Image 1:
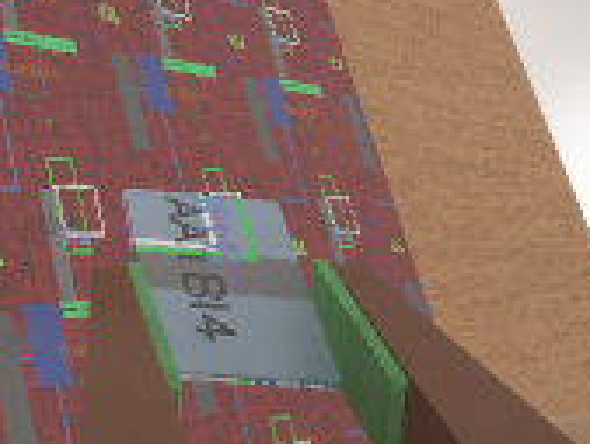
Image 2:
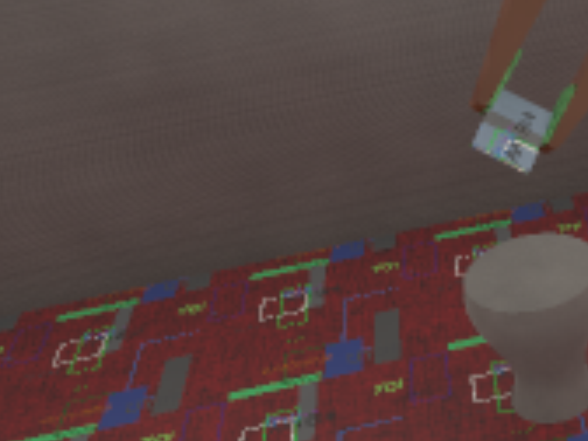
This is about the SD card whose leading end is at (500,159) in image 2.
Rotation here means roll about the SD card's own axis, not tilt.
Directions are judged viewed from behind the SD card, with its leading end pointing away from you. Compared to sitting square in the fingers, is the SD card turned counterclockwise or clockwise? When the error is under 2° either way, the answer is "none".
clockwise
